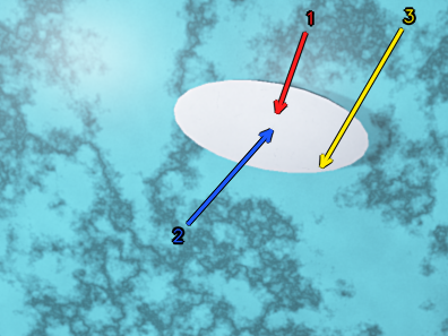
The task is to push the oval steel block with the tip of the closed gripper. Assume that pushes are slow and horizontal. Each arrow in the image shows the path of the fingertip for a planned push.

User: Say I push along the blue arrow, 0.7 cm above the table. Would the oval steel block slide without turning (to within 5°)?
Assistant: Yes.
